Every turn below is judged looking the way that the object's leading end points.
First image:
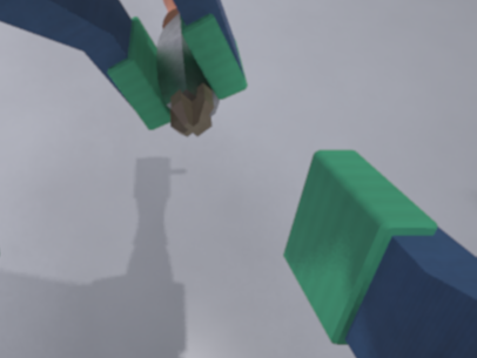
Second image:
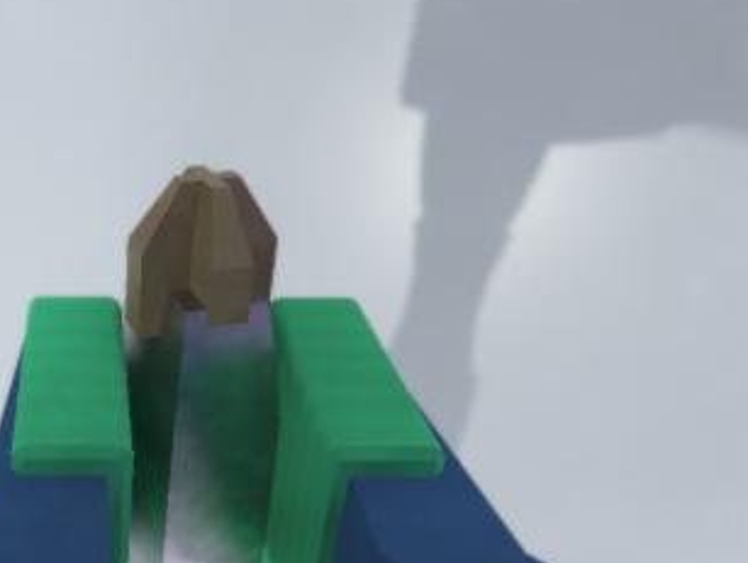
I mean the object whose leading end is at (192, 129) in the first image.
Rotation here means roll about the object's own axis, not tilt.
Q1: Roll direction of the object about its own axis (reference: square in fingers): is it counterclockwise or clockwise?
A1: Clockwise
